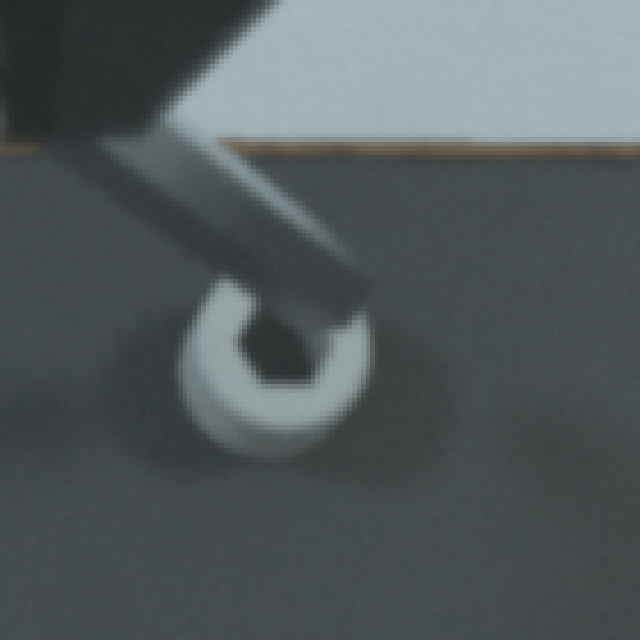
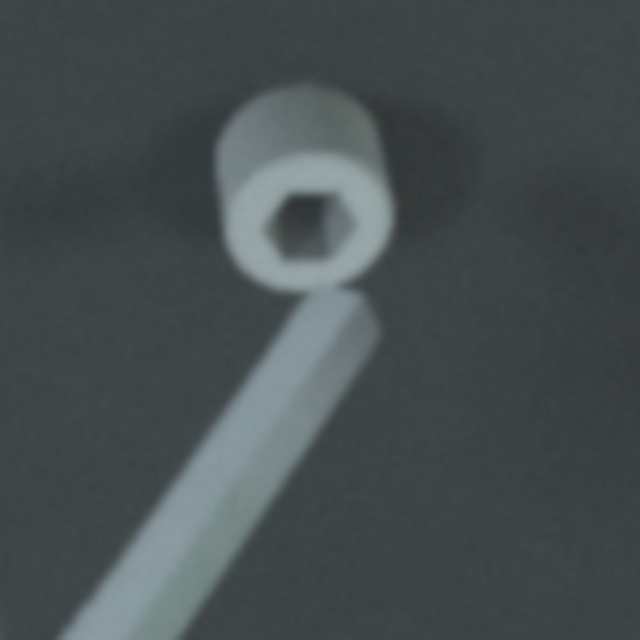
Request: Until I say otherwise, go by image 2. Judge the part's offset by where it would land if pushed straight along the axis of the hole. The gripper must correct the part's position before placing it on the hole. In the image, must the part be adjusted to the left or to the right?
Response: To the left

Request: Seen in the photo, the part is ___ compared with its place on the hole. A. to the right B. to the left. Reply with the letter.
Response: A

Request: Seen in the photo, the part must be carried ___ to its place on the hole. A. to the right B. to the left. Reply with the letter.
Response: B

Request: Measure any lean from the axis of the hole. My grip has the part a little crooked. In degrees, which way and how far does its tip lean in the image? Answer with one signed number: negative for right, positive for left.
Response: -28°

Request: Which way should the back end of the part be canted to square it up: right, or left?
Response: It should be canted right.
